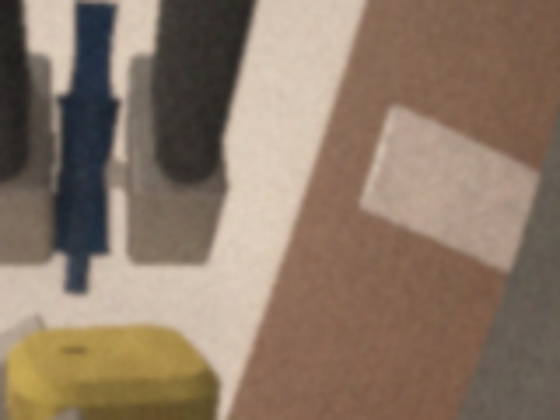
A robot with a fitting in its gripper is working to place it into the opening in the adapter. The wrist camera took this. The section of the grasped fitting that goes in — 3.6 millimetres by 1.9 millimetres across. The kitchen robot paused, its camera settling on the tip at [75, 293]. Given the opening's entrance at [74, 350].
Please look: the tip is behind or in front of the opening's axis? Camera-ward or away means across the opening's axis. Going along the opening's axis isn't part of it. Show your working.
Tip at [75, 293], opening at [74, 350]
Gap along the axis ≈ 7.2 mm
Pushed straight in, it lands at [74, 340]
Its miss has a component of 9.6 px away from the viewer
Scale that way ≈ 2.57 px/mm
Offset = 9.6 / 2.57 = 3.7 mm
Final answer: behind
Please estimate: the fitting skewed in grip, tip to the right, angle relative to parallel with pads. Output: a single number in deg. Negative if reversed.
-4
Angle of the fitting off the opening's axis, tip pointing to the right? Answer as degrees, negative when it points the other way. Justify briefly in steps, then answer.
Tip at [75, 293]
30 mm back along its center line: [90, 81]
If it were straight, that would be at [79, 81]
The difference has a component of 11.6 px to the right
At about 7.5 px/mm, that's 11.6 / 7.5 = 1.5 mm
Its rear end leans asin(1.5 / 30) = 3° that way, so its tip points to the left
Final answer: -3
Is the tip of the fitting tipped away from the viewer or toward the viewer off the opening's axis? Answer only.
toward
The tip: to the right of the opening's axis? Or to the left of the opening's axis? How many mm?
0.0 mm
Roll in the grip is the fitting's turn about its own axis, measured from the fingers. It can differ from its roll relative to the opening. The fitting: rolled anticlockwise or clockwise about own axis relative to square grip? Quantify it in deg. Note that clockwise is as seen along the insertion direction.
Can't tell exactly from this view: somewhere between 44° clockwise and 20° anticlockwise. I'd look again from closer, or from another side.
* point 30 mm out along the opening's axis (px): [78, 137]
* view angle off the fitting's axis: 79°
